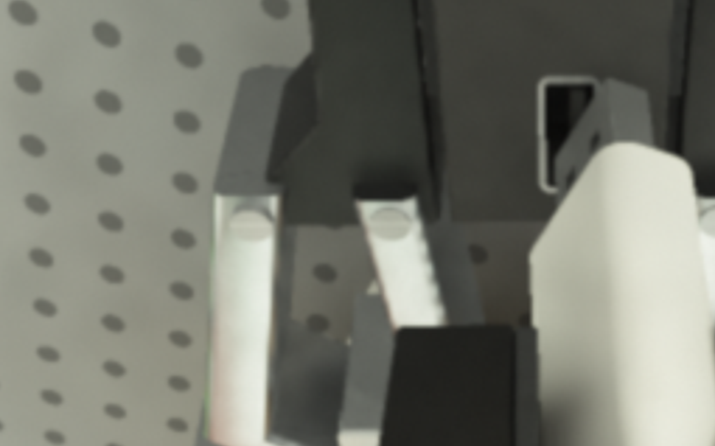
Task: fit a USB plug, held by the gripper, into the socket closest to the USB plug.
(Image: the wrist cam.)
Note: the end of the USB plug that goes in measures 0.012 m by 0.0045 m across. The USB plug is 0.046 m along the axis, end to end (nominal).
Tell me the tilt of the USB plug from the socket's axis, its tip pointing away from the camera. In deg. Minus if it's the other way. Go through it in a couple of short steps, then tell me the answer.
If it were straight, the USB plug would be seen about 34° from end-on
It's seen about 43° from end-on
Its tail end leans 43 - 34 = 9° farther from the camera, so its tip points closer to the camera
Final answer: -9
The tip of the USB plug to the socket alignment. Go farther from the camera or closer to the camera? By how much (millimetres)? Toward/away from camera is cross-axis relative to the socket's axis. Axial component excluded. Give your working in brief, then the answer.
Tip at [599, 126], socket at [569, 136]
Gap along the axis ≈ 1.0 mm
Pushed straight in, it lands at [599, 120]
Its miss has a component of 14.6 px closer to the camera
Scale that way ≈ 8.48 px/mm
Offset = 14.6 / 8.48 = 1.7 mm
Final answer: farther, 1.7 mm
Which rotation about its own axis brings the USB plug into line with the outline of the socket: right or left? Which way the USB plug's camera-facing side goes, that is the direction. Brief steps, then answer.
Across its tip, its midline runs from [579, 119] to [619, 132]
Matched to the socket, that would run from [576, 126] to [622, 125]
So it's rolled about 26° right
Final answer: left
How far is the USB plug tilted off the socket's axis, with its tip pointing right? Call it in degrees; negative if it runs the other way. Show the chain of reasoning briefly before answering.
Tip at [599, 126]
30 mm back along its center line: [622, 368]
If it were straight, that would be at [611, 332]
The difference has a component of 9.9 px right
At about 11.84 px/mm, that's 9.9 / 11.84 = 0.8 mm
Its tail end leans asin(0.8 / 30) = 2° that way, so its tip points left
Final answer: -2
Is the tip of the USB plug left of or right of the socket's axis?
right
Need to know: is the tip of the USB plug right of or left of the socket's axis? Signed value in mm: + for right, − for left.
3.0
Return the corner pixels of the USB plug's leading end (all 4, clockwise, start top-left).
[606, 75], [648, 90], [592, 173], [553, 160]
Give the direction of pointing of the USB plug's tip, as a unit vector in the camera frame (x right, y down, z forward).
[-0.06, -0.82, 0.57]
